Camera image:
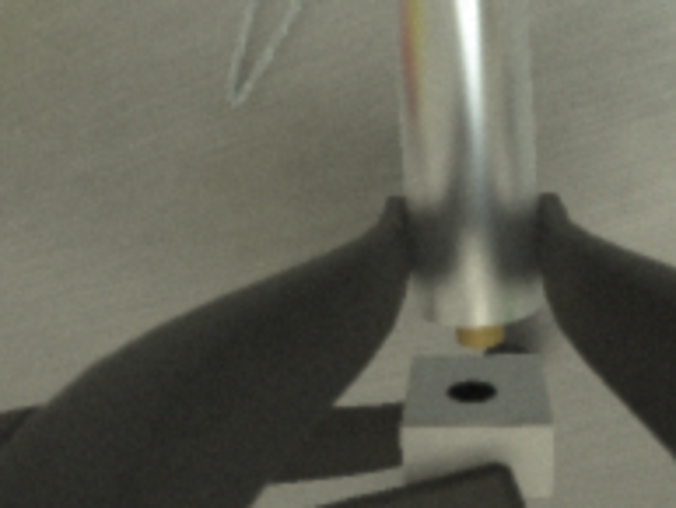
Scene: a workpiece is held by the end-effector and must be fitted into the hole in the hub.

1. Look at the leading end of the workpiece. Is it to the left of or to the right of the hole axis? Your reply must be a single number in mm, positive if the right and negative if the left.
1.6
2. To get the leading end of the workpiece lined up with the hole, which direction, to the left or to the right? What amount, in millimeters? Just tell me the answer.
Left, 1.6 mm
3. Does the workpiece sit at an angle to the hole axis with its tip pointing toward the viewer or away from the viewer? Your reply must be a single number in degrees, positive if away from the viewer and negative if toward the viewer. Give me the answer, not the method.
-3
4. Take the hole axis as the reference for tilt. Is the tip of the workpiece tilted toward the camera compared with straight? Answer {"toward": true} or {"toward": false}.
{"toward": true}
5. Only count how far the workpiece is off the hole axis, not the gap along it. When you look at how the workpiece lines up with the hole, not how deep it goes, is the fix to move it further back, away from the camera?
Yes
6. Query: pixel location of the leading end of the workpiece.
(480, 340)
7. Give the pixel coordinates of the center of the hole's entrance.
(471, 391)
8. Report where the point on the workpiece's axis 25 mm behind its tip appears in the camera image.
(471, 199)
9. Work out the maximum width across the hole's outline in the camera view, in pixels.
51 px
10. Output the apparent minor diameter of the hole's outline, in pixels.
23 px
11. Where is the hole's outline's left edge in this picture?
(446, 392)
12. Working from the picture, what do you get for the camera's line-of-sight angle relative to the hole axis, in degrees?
62°
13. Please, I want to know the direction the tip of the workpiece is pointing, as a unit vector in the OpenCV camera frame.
[0.06, 1.00, 0.06]
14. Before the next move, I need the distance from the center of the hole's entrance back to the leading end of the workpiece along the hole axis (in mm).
12.2 mm
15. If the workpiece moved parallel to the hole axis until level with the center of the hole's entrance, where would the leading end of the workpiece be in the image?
(480, 401)
